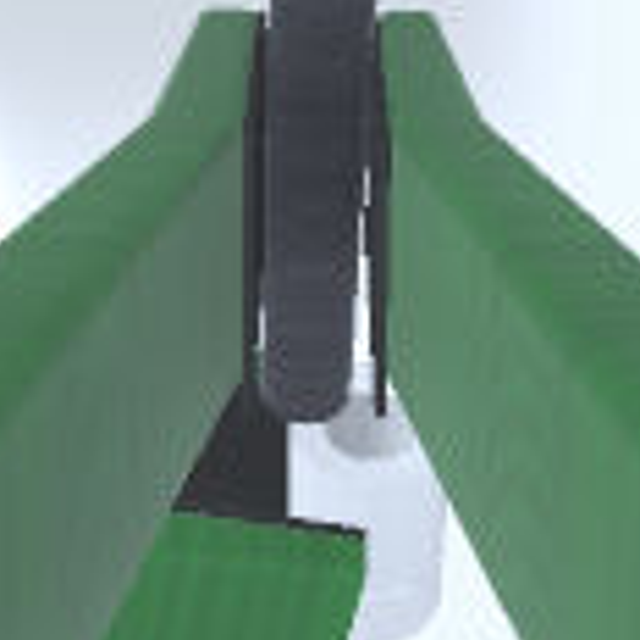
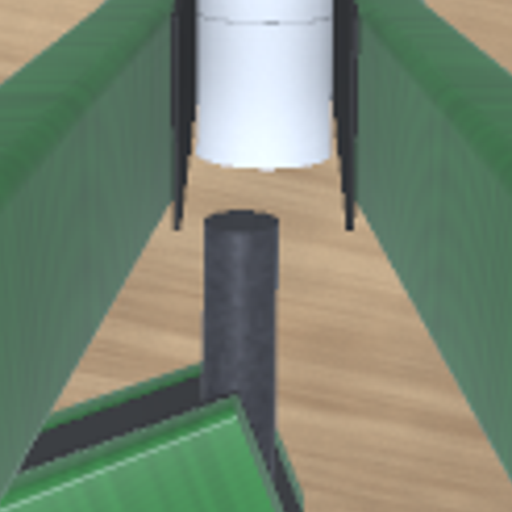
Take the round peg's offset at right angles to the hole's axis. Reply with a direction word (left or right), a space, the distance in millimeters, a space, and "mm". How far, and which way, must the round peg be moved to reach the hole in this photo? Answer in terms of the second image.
right 2 mm
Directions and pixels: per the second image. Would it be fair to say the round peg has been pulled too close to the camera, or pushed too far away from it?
pulled
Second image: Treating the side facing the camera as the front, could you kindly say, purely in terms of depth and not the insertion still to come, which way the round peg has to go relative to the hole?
Toward the back
